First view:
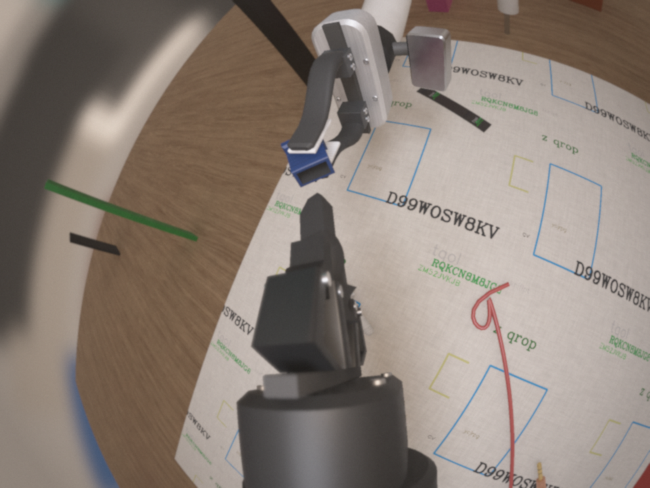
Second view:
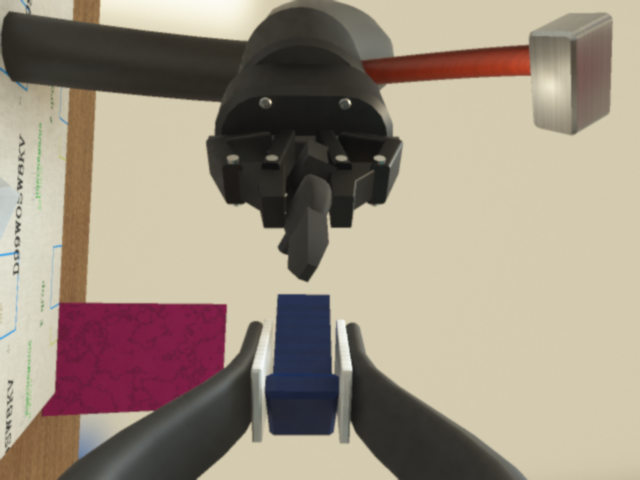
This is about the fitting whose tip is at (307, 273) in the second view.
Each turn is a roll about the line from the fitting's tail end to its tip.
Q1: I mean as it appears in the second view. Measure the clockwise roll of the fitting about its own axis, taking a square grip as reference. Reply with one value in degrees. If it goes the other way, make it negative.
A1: 26
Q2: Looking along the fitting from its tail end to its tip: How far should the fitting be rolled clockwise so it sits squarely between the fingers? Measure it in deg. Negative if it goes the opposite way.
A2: 26
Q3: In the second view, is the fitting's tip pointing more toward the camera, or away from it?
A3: toward
